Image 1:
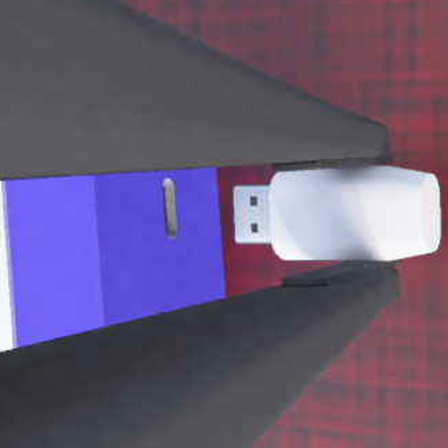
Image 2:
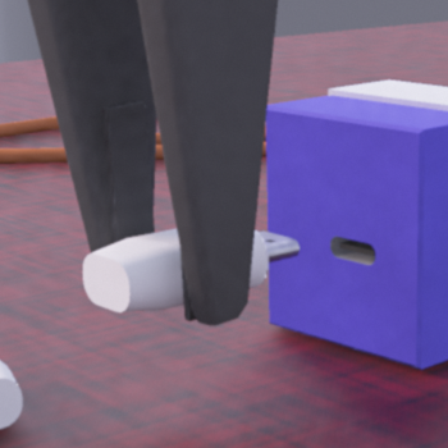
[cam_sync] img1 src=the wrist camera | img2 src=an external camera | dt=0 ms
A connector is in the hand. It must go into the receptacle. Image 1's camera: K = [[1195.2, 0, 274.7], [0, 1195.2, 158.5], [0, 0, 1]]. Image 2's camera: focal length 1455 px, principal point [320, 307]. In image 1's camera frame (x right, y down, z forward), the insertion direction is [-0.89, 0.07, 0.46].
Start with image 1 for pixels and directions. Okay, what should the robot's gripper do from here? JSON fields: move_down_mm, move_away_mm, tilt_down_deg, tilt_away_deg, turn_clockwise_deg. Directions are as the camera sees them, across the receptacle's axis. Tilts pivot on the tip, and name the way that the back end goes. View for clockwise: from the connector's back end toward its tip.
{"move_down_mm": -1.3, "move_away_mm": 3.0, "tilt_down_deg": -2, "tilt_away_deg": 0, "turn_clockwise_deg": 0}
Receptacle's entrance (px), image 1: [169, 209]
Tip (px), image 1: [237, 214]
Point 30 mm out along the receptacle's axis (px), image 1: [360, 197]
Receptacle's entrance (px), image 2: [352, 250]
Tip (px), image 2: [280, 243]
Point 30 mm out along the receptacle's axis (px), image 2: [188, 292]
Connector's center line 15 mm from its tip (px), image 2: [191, 263]
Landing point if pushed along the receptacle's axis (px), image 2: [346, 227]
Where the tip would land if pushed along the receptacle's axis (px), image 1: [158, 218]
